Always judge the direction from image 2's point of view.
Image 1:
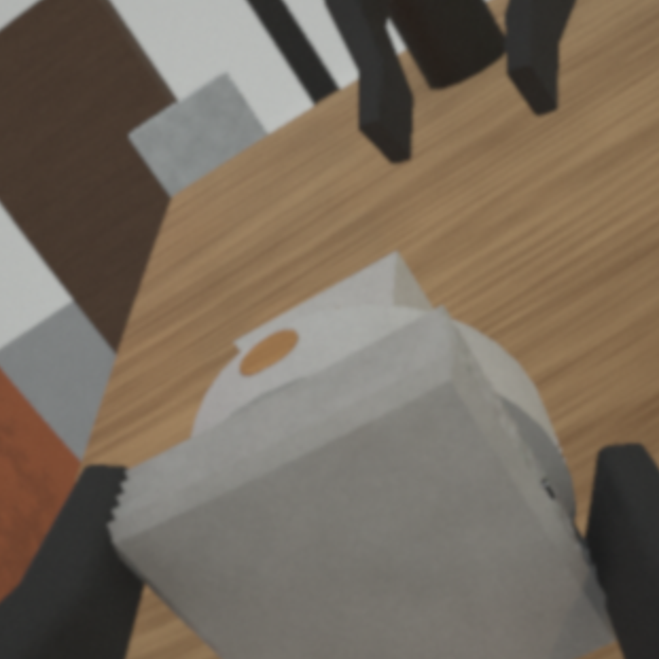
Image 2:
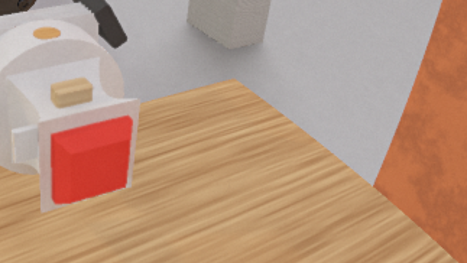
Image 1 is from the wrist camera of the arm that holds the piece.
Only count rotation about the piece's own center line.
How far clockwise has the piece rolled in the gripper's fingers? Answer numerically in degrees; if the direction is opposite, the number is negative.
29
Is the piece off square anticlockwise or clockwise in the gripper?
Clockwise
